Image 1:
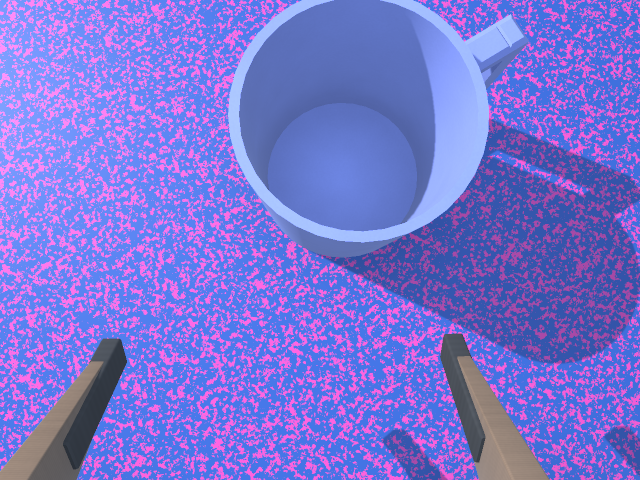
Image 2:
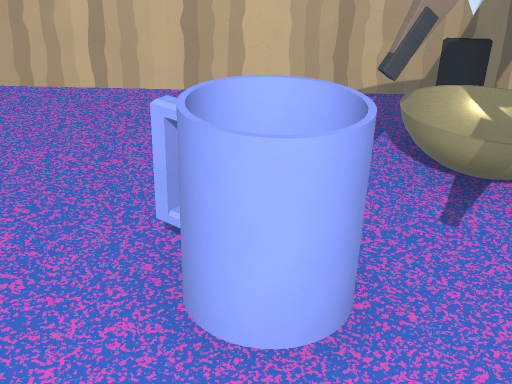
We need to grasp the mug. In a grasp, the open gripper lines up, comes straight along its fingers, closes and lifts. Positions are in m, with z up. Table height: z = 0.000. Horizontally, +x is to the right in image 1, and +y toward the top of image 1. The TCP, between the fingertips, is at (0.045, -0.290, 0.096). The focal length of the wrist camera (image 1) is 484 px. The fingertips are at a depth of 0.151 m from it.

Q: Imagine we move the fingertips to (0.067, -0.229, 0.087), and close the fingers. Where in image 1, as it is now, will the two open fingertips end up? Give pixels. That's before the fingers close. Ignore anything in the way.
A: (205, 165) and (494, 163)

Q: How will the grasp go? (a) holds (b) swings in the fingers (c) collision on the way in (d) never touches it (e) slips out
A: a

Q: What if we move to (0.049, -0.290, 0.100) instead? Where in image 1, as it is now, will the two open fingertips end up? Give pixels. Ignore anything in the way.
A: (131, 352) and (457, 347)

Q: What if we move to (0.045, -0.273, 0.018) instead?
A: (190, 291) and (398, 288)

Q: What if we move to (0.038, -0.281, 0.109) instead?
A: (83, 325) and (427, 321)

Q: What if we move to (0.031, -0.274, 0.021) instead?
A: (158, 294) and (369, 291)
